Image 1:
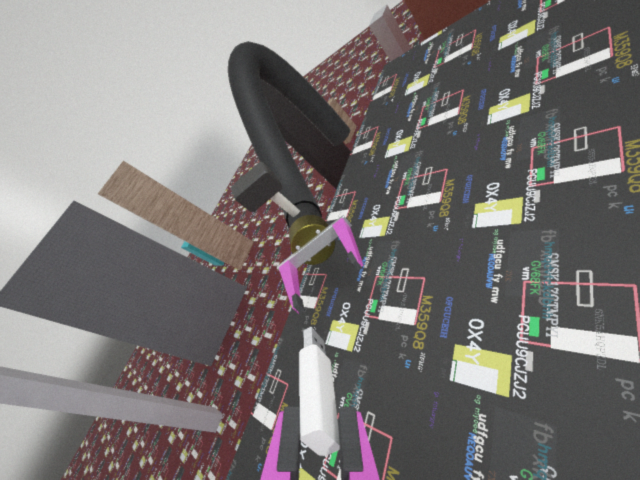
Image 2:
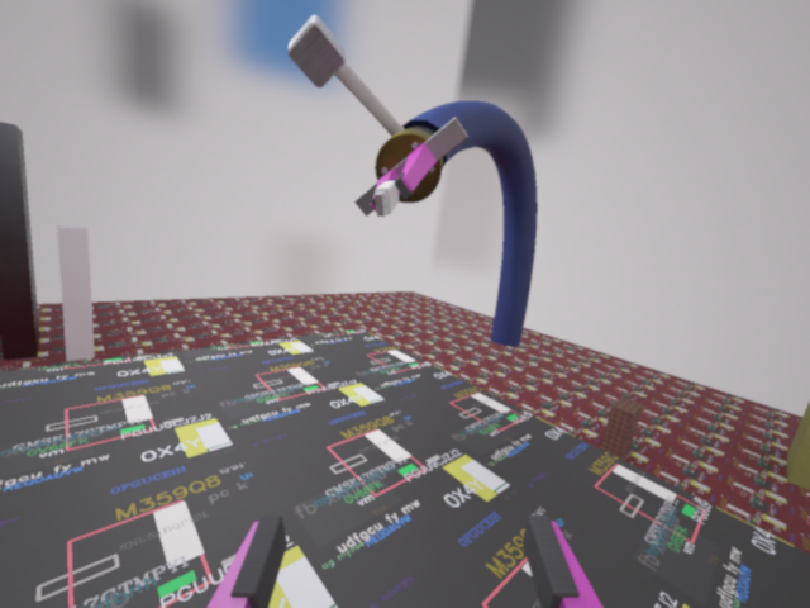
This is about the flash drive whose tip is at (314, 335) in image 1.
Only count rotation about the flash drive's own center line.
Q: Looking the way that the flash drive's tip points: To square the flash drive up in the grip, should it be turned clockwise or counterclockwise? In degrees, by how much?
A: Clockwise, 31°

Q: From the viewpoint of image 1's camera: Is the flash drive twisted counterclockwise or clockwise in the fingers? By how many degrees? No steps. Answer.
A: Counterclockwise, 31°

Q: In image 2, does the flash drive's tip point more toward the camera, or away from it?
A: Toward
